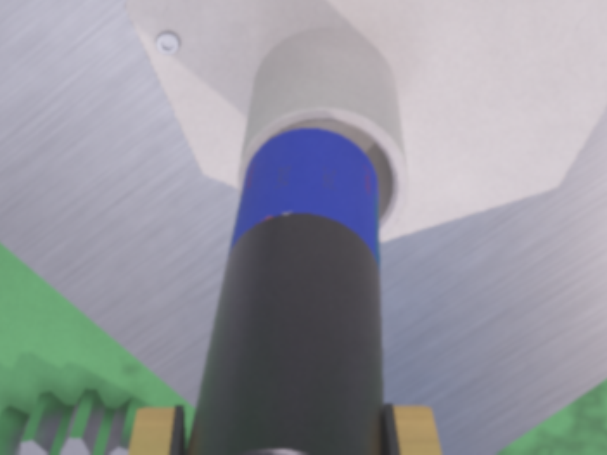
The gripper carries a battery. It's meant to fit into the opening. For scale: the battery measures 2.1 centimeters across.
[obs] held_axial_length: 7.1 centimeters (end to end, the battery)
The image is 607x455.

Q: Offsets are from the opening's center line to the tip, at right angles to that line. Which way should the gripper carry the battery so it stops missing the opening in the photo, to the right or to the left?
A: It should carry it to the right.
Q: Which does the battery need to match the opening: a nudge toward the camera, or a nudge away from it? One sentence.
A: It needs a nudge away from the camera.
